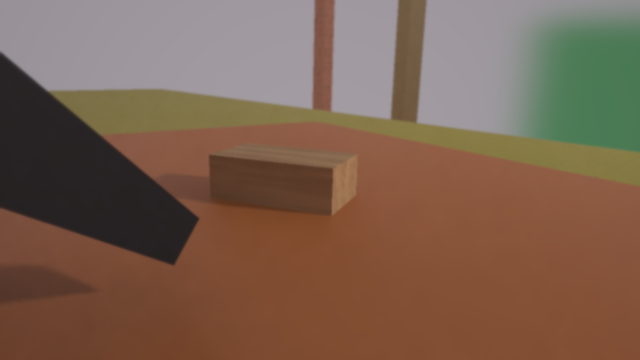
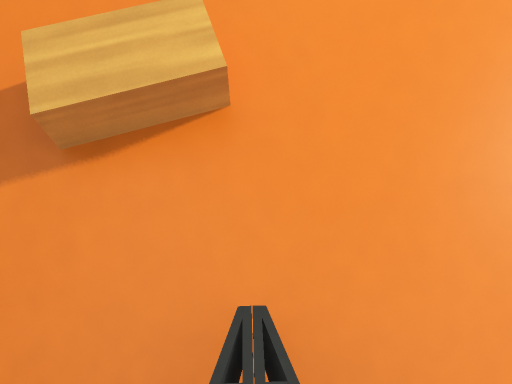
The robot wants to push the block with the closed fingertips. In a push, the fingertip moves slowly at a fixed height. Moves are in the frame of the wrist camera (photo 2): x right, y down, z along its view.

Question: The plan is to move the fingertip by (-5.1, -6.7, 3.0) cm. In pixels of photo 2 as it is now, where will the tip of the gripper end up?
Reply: (89, 77)

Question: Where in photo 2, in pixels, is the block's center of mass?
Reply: (130, 70)

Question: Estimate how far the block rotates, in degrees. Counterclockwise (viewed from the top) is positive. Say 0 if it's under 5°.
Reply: -27

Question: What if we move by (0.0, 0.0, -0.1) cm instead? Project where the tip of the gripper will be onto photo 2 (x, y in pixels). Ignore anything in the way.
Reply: (252, 328)
